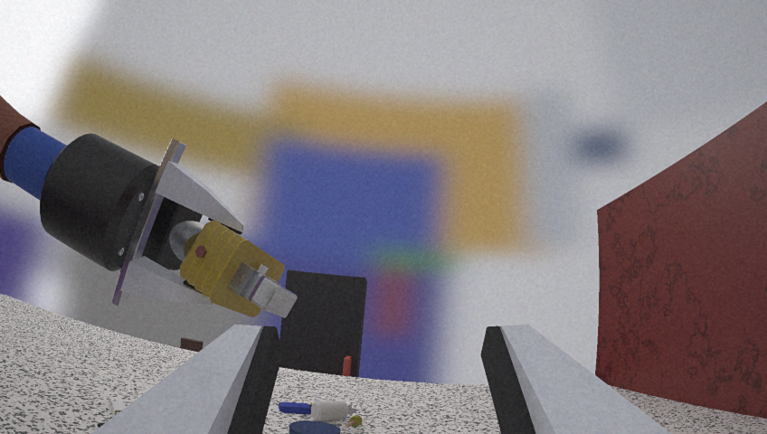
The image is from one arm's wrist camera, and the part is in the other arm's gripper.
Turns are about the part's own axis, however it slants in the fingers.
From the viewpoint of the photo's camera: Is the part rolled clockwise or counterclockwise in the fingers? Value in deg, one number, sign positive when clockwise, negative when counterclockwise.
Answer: 13.2
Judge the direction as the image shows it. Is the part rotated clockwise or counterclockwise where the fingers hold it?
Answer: Clockwise
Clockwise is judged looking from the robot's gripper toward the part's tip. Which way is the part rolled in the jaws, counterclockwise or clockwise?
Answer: Counterclockwise
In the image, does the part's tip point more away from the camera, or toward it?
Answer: Toward
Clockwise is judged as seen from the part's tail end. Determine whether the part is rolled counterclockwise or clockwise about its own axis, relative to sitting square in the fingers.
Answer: Counterclockwise
